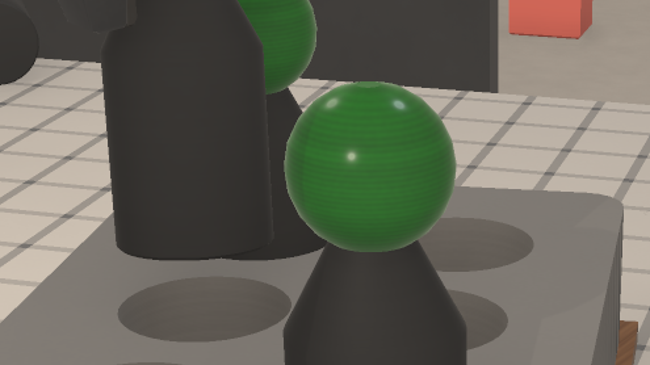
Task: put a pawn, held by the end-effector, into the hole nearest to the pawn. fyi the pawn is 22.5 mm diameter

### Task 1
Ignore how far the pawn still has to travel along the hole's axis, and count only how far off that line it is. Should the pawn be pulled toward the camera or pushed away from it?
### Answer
pulled
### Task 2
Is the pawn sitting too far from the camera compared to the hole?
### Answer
Yes
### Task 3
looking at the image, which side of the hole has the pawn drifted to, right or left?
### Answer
left
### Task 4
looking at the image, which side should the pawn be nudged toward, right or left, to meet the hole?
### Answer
right
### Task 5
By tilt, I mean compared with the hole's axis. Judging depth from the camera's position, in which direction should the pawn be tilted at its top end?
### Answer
Toward the camera's position
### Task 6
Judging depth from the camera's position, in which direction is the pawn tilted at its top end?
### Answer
Away from the camera's position
